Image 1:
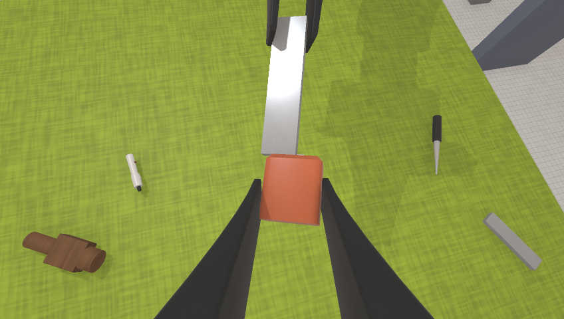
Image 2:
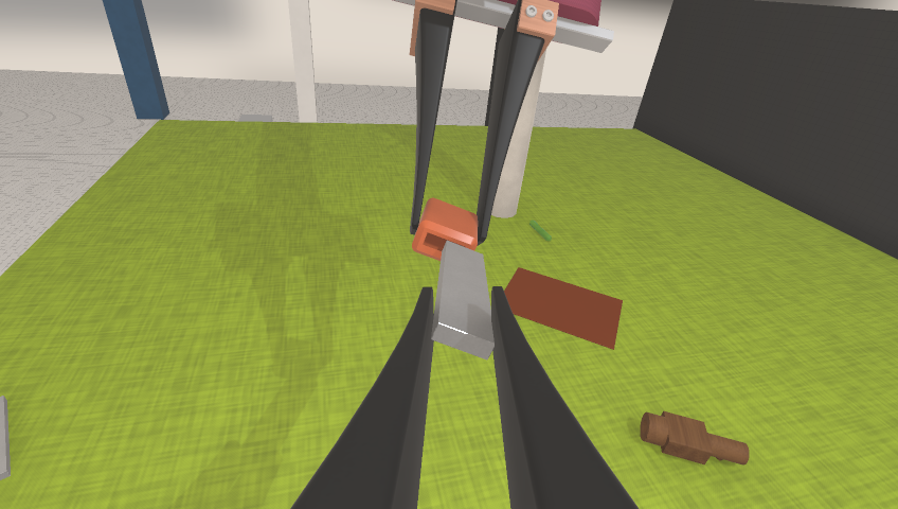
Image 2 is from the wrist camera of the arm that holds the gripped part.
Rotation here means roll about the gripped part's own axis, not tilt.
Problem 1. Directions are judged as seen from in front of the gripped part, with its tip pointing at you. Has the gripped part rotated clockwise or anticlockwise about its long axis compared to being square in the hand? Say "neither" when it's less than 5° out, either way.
Anticlockwise
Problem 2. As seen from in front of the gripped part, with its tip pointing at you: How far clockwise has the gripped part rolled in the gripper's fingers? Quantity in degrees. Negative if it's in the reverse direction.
-23
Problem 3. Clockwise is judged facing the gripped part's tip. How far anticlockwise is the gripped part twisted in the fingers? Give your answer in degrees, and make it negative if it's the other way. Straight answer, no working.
23
